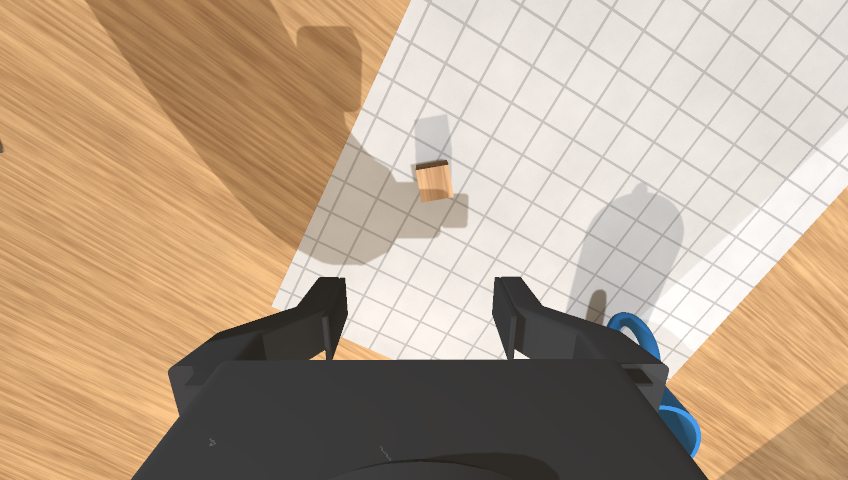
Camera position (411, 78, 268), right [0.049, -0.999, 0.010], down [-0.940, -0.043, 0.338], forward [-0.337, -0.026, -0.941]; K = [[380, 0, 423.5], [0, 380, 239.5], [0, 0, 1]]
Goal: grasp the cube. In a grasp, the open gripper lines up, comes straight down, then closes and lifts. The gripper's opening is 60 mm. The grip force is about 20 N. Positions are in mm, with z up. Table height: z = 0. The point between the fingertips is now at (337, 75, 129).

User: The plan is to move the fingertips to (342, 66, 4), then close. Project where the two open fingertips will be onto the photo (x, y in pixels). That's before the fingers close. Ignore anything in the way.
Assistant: (390, 206) and (474, 206)

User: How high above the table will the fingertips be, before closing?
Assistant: 4 mm

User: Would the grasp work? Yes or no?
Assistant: No

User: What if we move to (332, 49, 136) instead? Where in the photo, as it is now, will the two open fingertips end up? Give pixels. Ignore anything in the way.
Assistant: (408, 316) and (557, 316)

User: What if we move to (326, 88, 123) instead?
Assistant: (318, 310) and (457, 309)
